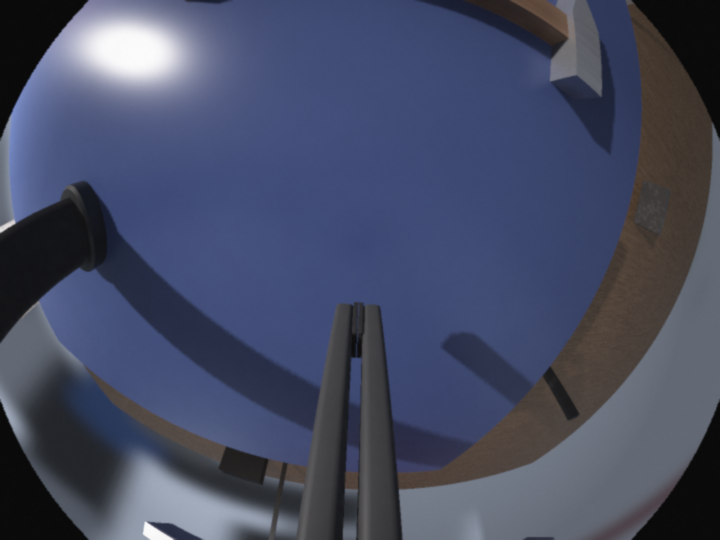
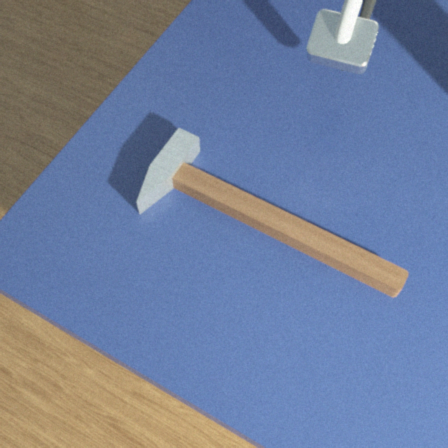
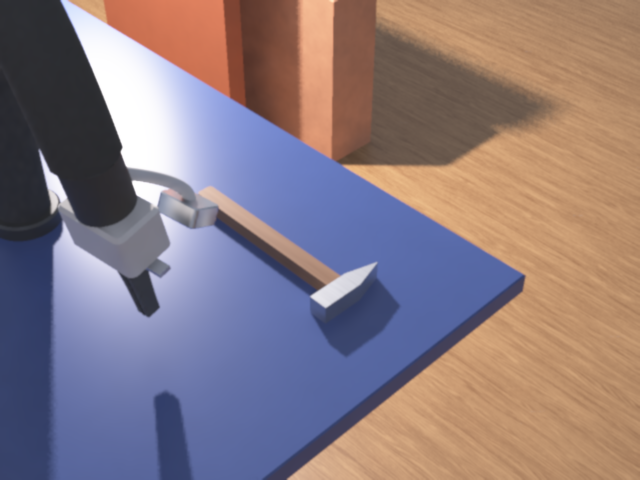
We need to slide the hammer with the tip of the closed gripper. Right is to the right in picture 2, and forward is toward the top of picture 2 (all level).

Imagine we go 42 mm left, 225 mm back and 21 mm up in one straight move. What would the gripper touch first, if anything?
Nothing
